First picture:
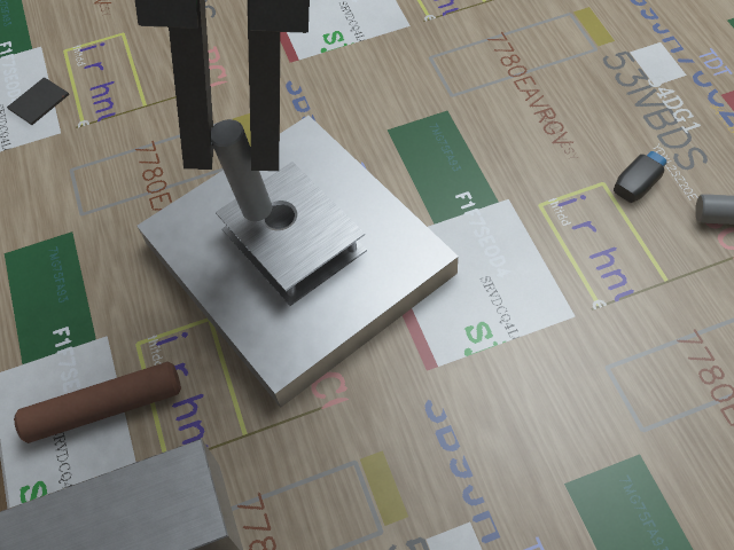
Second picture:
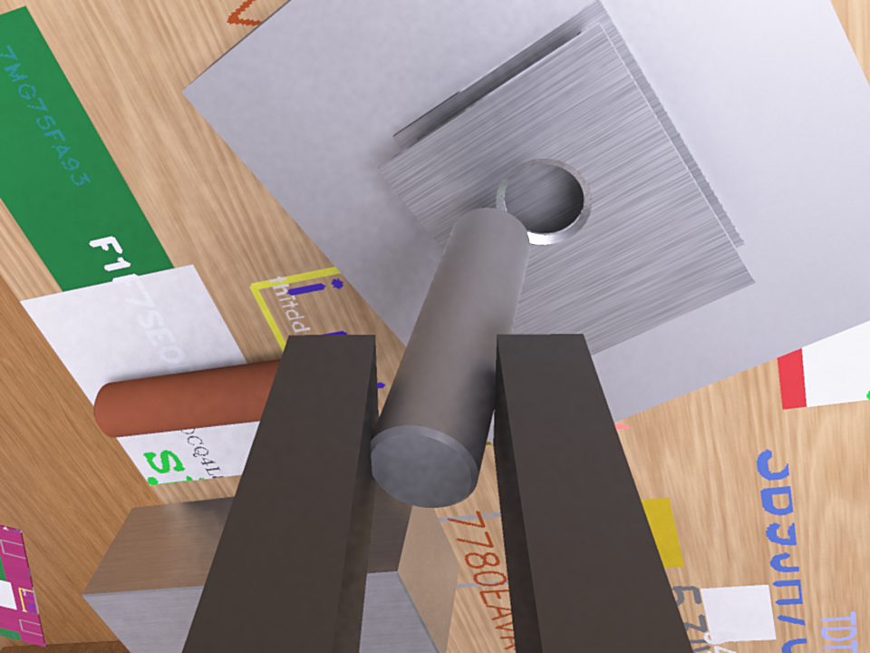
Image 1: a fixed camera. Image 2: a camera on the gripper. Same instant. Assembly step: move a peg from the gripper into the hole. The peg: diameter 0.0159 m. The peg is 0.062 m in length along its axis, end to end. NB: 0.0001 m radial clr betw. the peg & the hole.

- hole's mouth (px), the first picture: [279, 215]
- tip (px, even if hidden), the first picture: [257, 209]
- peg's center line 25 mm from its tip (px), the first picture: [245, 180]
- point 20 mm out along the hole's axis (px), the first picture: [273, 193]
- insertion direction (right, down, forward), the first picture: [0.06, 0.51, 0.86]
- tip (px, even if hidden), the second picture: [490, 241]
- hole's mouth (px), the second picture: [543, 202]
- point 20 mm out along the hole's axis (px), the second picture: [538, 254]
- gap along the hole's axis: 11.4 mm
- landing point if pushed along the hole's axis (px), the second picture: [496, 213]
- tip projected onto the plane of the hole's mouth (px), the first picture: [261, 221]

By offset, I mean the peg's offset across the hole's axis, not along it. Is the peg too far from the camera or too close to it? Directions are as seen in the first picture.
Too close to the camera, by 1.0 mm.

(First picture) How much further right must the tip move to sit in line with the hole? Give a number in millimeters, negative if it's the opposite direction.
10.1

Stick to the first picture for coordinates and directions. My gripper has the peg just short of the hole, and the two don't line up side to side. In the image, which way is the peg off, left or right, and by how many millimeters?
Left, 10.1 mm

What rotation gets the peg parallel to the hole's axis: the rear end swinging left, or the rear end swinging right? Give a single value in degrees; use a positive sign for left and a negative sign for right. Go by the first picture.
-3

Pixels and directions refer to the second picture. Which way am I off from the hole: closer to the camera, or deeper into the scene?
Deeper into the scene.

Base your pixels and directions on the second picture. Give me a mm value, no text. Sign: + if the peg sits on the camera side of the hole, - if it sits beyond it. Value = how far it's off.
-4.0
